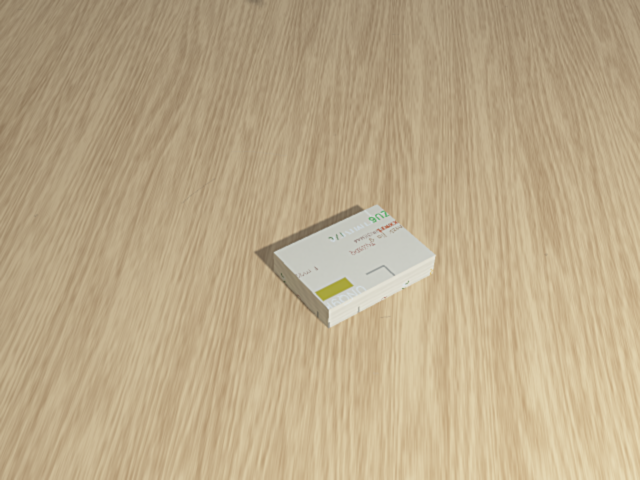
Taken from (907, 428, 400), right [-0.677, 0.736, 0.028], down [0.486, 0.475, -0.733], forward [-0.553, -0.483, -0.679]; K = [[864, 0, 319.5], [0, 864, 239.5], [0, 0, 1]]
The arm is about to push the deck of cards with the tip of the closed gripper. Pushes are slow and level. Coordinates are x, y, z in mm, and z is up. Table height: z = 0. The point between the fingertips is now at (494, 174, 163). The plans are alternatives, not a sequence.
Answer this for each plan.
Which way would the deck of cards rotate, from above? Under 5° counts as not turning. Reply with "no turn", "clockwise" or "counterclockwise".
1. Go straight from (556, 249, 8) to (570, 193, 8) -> counterclockwise
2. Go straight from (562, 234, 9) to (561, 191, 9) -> counterclockwise
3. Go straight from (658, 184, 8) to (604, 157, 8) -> clockwise
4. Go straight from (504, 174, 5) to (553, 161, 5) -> counterclockwise
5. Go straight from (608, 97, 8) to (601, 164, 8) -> counterclockwise
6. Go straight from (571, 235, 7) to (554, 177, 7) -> counterclockwise
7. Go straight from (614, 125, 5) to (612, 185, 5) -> counterclockwise
